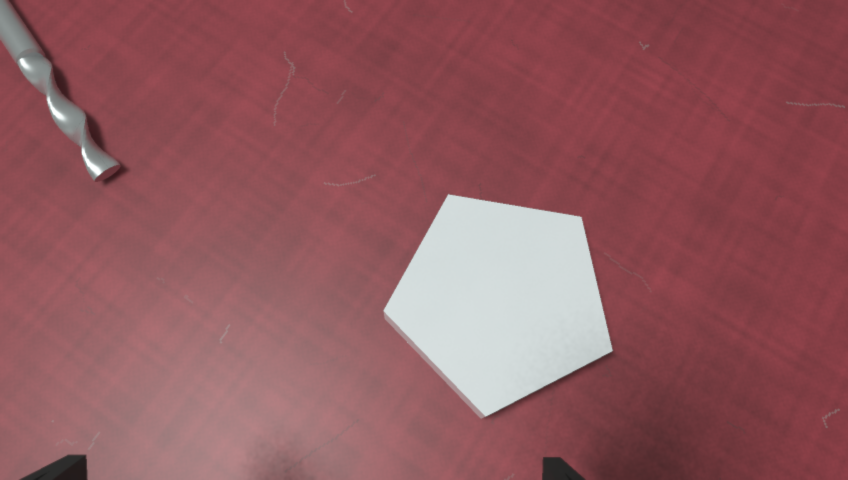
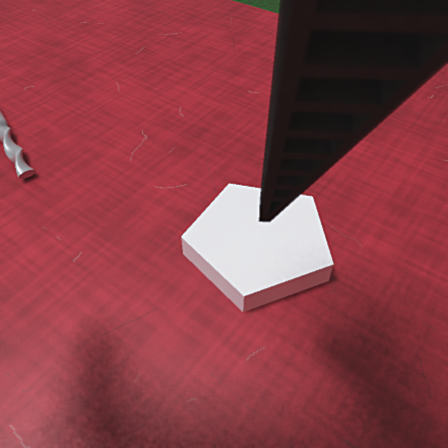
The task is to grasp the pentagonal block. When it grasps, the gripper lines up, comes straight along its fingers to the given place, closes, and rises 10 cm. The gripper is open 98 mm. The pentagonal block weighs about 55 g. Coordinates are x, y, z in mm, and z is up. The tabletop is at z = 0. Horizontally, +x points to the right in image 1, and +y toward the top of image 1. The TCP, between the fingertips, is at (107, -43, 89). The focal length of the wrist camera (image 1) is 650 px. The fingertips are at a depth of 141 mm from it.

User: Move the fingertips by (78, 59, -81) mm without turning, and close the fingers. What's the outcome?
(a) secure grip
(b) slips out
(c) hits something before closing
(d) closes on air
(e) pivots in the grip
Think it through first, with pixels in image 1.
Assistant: Open fingertips: (435, 292) and (703, 295)
Their height above the table: 8 mm
Way in: a finger hits the pentagonal block at (436, 307).
Answer: c

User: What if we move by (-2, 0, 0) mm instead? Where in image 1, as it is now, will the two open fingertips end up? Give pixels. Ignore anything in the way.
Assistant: (79, 472) and (534, 474)

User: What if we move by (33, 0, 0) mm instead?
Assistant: (241, 472) and (691, 474)

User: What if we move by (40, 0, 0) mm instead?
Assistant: (276, 471) and (725, 474)

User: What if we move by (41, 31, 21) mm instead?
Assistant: (270, 310) and (754, 314)

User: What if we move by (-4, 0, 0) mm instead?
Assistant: (67, 472) and (522, 474)

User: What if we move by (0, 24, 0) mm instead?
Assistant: (104, 361) and (536, 364)
